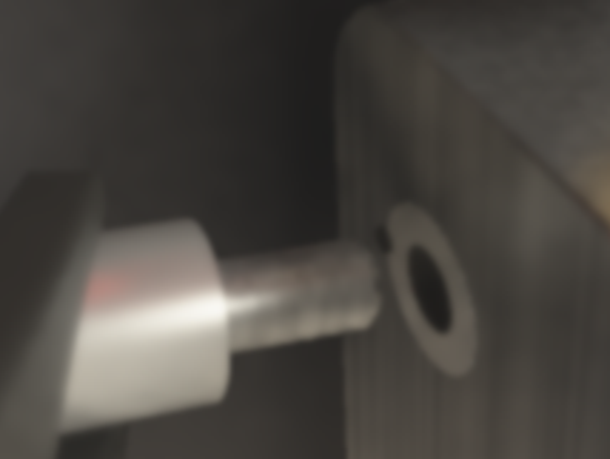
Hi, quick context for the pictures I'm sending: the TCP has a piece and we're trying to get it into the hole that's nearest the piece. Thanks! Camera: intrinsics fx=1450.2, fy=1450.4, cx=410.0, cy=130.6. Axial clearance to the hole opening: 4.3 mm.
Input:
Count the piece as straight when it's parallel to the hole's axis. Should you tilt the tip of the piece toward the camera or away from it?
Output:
toward
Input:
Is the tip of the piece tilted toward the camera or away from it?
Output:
away
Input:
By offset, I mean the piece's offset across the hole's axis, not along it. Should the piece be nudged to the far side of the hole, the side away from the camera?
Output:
Yes
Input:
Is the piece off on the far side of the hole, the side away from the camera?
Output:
No
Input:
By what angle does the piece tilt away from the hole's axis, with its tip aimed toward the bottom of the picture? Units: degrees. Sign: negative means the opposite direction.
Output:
9
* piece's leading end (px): [368, 281]
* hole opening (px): [429, 289]
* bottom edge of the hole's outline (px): [445, 335]
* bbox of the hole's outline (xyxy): [407, 243, 453, 335]
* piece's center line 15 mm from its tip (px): [132, 321]
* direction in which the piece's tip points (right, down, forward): [0.90, -0.11, 0.41]
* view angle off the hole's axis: 68°
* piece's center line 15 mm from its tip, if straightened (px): [140, 361]
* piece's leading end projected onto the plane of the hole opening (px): [429, 260]
